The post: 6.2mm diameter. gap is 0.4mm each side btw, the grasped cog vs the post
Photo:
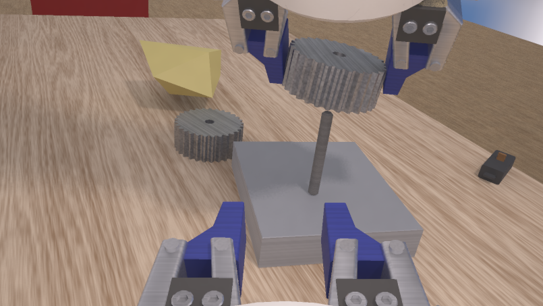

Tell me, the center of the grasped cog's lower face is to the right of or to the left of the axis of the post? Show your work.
Bottom at [328, 92], post at [327, 112]
Gap along the axis ≈ 10.5 mm
Pushed straight on, it lands at [325, 111]
Its miss has a component of 2.8 px left
Scale that way ≈ 1.9 px/mm
Offset = 2.8 / 1.9 = 1.5 mm
Answer: left
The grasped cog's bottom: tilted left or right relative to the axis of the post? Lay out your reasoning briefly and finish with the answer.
Bottom at [328, 92]
20 mm back along its center line: [339, 54]
If it were straight, that would be at [335, 54]
The difference has a component of 3.8 px right
At about 2.02 px/mm, that's 3.8 / 2.02 = 1.9 mm
Its back end leans asin(1.9 / 20) = 5° that way, so its bottom points left
Answer: left
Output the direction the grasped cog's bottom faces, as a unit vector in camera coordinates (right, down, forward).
[-0.21, 0.84, 0.50]
